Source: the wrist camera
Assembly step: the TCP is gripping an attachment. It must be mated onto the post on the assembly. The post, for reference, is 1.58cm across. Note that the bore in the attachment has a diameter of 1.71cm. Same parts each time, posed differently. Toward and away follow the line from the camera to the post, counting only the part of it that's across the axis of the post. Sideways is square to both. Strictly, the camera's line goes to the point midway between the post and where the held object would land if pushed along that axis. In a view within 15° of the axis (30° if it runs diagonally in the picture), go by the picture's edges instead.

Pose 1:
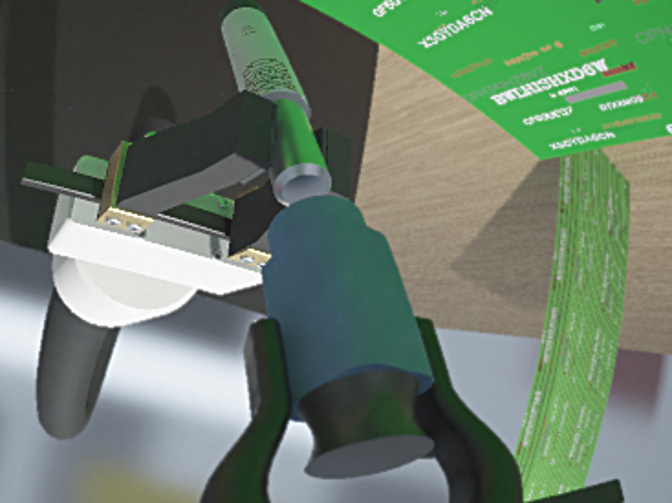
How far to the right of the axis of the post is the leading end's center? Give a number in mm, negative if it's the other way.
0.0

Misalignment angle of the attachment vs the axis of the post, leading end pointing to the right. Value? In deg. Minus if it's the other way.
0

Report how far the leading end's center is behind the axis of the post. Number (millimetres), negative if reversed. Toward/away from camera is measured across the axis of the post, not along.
0.0

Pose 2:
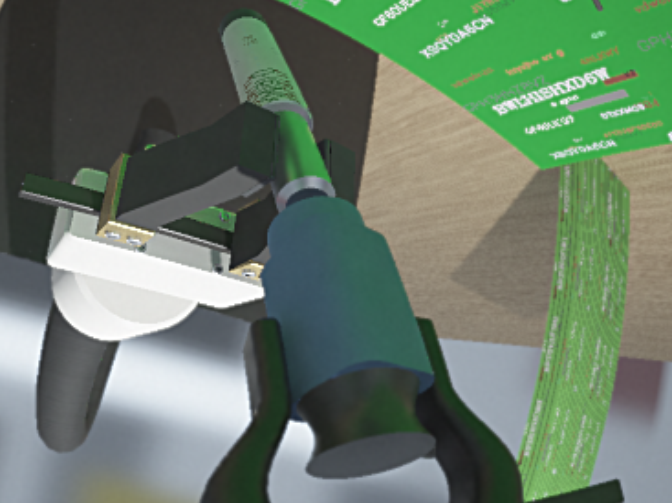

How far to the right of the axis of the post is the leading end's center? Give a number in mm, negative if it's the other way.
-0.2

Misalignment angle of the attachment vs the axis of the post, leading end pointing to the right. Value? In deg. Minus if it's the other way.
0

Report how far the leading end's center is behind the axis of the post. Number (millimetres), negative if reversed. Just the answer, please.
+0.4

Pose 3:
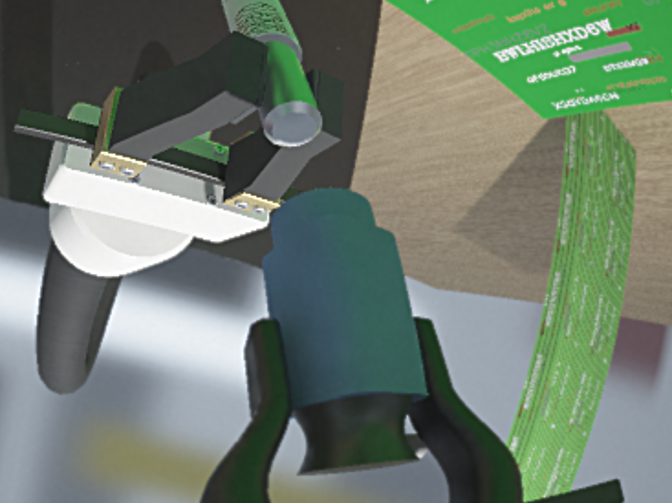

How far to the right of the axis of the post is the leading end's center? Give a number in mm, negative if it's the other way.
+0.4

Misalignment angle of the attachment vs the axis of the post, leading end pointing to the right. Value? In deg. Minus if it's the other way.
+3

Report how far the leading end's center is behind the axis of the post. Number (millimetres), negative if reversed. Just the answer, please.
+4.3
